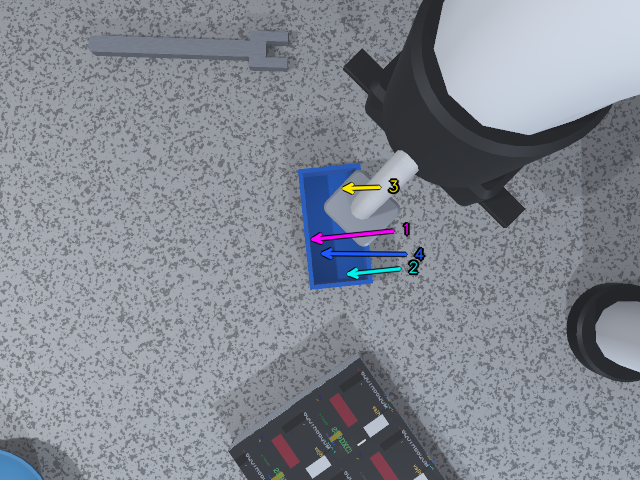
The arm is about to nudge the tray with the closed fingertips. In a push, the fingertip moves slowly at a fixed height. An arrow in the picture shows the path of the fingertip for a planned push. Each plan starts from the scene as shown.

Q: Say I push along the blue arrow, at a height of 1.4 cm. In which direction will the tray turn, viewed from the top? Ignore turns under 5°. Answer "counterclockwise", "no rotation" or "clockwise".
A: clockwise

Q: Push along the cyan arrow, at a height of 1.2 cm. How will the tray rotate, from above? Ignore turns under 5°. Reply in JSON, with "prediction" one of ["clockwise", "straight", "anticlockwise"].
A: {"prediction": "clockwise"}

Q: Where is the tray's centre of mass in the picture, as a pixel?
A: (334, 227)
